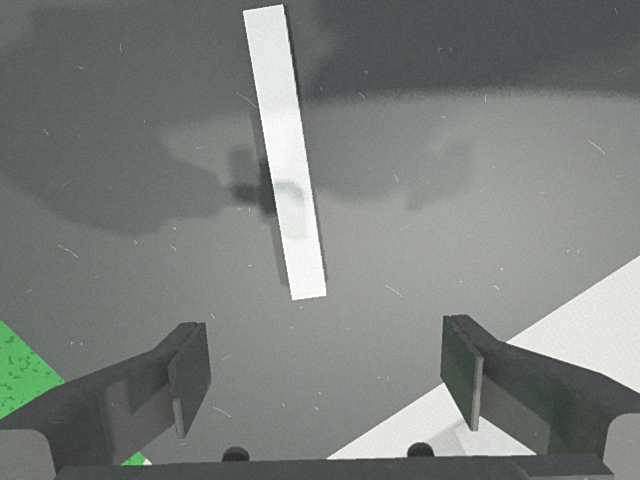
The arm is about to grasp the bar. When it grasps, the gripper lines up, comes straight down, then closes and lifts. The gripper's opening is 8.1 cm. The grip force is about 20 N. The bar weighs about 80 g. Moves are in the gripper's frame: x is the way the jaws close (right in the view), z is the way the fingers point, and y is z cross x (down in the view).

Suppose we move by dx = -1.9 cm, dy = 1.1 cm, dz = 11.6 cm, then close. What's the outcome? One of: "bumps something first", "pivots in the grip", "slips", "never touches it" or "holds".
never touches it

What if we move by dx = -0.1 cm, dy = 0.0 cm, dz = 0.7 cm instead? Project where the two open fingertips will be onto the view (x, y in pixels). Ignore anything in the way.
[211, 342] and [431, 336]

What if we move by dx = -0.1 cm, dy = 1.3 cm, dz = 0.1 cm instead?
[210, 382] and [436, 376]

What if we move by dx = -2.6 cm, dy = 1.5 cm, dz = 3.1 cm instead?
[175, 348] and [358, 343]
